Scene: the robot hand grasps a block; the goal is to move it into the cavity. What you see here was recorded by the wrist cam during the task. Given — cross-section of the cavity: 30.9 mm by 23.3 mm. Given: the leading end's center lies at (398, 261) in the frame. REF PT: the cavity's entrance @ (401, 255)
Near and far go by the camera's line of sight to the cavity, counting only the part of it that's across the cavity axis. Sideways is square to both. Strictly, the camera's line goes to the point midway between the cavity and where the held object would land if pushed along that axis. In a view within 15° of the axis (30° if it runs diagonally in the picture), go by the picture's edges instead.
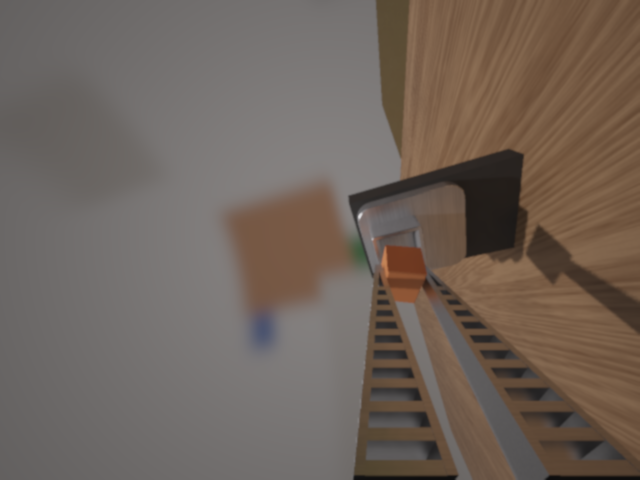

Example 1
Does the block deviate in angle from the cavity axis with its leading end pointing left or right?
Right

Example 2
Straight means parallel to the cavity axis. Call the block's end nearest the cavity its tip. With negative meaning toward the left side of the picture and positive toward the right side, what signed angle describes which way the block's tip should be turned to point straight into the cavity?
-9°

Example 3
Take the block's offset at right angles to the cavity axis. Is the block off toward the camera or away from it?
toward

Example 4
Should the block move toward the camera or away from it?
away

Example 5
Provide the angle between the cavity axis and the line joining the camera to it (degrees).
40

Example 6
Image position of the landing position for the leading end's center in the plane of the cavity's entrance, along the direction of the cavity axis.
(394, 250)

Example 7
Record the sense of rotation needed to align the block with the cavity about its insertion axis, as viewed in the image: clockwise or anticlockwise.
anticlockwise

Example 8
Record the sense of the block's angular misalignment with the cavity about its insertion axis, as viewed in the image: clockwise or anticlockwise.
clockwise

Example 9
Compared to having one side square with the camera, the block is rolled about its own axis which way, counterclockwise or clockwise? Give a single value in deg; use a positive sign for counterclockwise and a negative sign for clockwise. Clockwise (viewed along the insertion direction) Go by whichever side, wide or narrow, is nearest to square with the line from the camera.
-15

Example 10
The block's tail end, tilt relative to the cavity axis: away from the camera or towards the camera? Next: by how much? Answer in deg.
7 degrees away

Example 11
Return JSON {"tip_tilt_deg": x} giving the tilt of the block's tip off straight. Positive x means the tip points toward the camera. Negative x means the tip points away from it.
{"tip_tilt_deg": 7}
